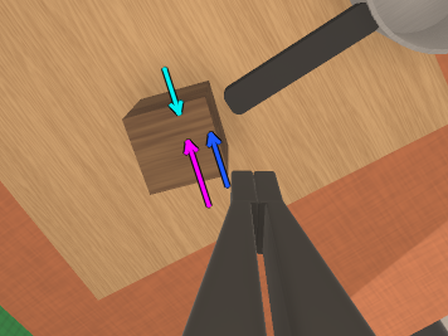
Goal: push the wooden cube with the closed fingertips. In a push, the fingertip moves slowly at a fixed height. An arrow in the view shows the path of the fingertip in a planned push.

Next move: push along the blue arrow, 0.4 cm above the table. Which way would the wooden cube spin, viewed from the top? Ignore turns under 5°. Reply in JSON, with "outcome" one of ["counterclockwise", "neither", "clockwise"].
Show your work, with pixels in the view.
The push goes from (227, 185) to (210, 134).
In the view, it goes mostly up.
The center of mass is at (181, 134). Projected to the push's height, it's at (184, 124).
The push's line passes right of the center of mass.
Pushing up, right of the center of mass, turns it counterclockwise.
Answer: {"outcome": "counterclockwise"}
